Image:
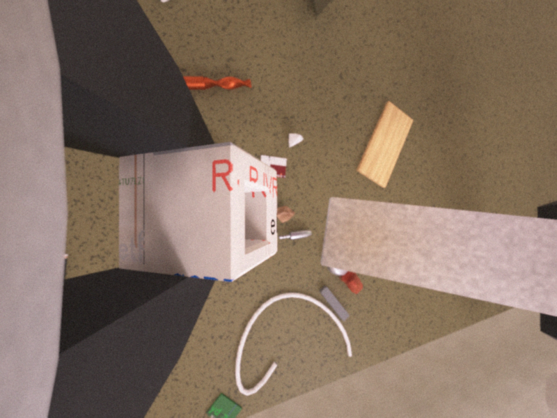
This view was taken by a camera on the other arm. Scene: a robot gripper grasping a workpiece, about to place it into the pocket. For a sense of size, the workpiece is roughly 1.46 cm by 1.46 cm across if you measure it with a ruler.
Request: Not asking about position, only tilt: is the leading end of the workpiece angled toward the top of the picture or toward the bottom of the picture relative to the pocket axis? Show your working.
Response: Leading end at (327, 230)
30 mm back along its center line: (482, 255)
If it were straight, that would be at (481, 234)
The difference has a component of 20.9 px toward the bottom of the picture
At about 5.09 px/mm, that's 20.9 / 5.09 = 4.1 mm
Its back end leans asin(4.1 / 30) = 8° that way, so its leading end points toward the top of the picture
Final answer: up
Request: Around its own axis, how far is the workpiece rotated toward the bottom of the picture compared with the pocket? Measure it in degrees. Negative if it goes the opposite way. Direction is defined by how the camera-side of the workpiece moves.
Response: -7
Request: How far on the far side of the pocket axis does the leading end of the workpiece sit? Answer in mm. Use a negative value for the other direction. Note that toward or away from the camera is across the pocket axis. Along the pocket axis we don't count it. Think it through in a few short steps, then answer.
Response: Leading end at (327, 230), pocket at (259, 216)
Gap along the axis ≈ 17.8 mm
Pushed straight in, it lands at (261, 229)
Its miss has a component of 1.7 px to the far side
Scale that way ≈ 1.45 px/mm
Offset = 1.7 / 1.45 = 1.2 mm
Final answer: +1.2
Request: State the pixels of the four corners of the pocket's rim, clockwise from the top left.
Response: (246, 184), (269, 191), (269, 240), (246, 249)
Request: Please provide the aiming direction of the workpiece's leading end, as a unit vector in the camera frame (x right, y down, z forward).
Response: [-0.94, -0.12, 0.33]
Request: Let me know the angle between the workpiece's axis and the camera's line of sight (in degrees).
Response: 86
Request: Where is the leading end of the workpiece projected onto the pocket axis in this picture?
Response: (327, 216)
